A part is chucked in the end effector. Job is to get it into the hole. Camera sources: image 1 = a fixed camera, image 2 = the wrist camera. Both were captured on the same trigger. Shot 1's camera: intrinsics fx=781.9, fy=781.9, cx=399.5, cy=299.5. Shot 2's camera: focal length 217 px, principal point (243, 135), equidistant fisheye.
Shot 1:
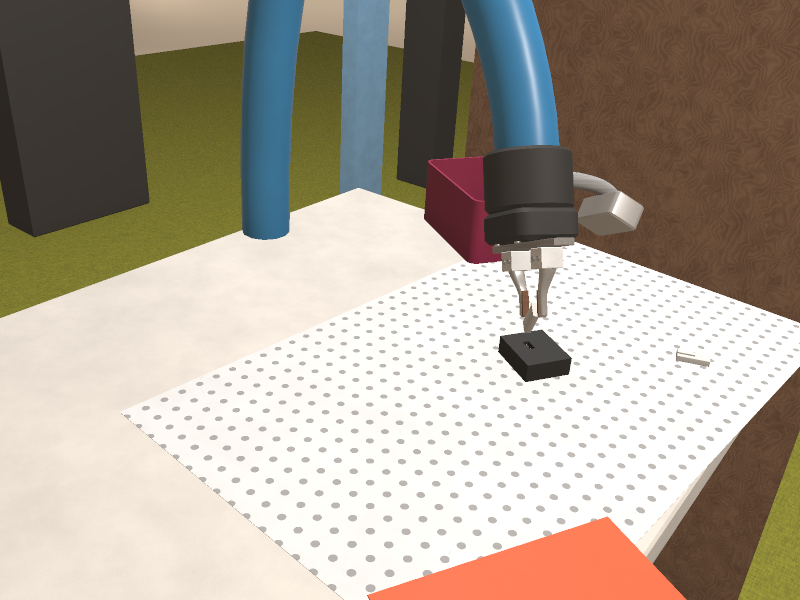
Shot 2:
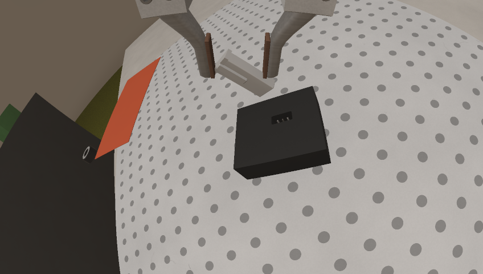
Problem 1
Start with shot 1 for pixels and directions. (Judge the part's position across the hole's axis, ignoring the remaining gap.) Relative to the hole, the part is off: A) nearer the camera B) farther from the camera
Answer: A

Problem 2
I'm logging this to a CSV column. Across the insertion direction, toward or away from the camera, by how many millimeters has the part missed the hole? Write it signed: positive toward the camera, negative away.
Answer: 3.1

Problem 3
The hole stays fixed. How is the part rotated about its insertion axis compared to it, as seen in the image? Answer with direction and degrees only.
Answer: clockwise 15 degrees

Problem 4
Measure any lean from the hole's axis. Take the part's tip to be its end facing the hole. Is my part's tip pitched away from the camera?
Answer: Yes.

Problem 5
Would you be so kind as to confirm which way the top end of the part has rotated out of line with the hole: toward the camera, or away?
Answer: Toward

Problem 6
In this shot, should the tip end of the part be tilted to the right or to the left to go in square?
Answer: It should be tilted to the right.

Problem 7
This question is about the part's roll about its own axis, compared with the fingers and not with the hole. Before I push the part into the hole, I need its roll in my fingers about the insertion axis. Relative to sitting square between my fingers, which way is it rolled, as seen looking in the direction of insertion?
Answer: Clockwise

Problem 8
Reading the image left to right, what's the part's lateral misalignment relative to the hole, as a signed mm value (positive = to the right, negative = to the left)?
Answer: -4.3 mm

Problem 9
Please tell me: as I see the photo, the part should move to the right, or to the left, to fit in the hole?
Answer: To the right

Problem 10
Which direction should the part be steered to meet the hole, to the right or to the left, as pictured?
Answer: It should be steered to the right.
